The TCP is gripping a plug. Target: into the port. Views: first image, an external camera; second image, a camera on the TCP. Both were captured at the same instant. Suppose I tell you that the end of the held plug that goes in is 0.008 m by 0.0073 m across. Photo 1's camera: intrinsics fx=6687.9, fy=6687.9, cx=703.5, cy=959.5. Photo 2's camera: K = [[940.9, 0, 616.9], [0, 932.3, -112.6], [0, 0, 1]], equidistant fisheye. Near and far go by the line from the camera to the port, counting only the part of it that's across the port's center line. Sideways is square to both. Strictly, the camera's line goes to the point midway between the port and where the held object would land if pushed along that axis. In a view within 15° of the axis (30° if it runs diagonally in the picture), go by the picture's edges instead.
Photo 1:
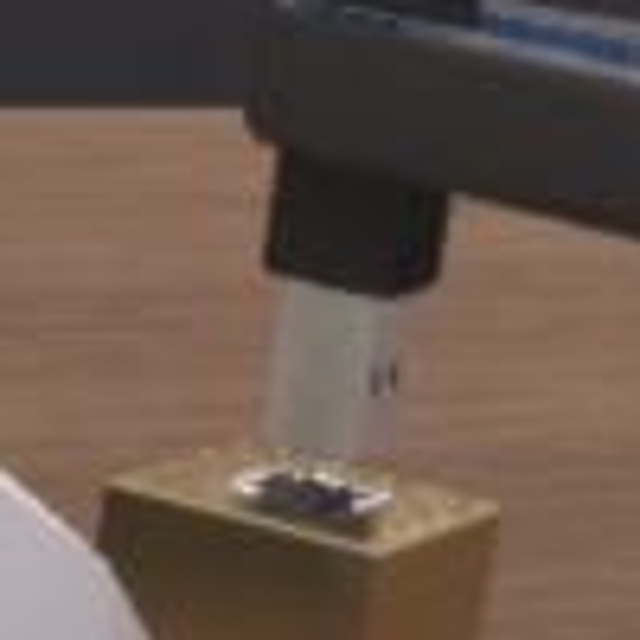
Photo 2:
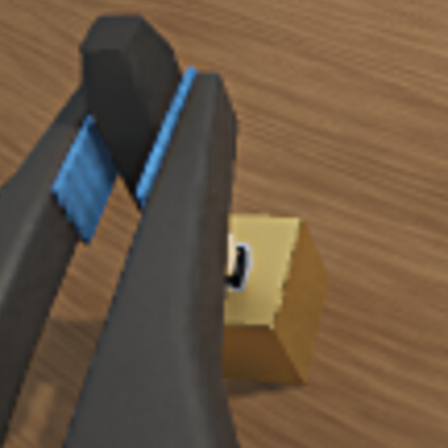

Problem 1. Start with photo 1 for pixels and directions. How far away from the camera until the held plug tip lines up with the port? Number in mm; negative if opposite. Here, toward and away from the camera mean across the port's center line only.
0.4

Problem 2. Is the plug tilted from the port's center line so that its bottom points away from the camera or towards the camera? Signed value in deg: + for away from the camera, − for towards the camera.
-1

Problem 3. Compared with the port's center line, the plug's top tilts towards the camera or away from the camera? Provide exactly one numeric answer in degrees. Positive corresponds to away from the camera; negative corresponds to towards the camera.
1

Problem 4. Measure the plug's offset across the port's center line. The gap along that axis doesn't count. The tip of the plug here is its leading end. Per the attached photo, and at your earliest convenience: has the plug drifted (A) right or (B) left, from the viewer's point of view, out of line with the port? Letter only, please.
A

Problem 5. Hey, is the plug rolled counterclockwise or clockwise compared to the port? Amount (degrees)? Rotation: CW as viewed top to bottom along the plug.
counterclockwise, 3 deg

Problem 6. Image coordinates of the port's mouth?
(307, 491)

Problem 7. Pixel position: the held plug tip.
(324, 446)

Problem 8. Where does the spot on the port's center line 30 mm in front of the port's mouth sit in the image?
(375, 70)

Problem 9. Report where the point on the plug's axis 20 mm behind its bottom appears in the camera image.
(366, 165)

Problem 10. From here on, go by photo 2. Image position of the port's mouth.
(221, 265)

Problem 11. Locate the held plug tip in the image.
(212, 255)

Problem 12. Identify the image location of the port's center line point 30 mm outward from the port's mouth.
(150, 123)

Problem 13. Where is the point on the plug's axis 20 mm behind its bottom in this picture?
(166, 161)

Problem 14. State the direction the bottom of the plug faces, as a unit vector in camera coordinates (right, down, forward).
[0.03, 0.87, 0.50]

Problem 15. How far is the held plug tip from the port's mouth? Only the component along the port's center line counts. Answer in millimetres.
3.5 mm

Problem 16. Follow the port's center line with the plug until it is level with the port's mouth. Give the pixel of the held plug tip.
(219, 269)

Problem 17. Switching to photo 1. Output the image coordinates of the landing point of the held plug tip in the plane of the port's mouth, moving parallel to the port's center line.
(317, 494)
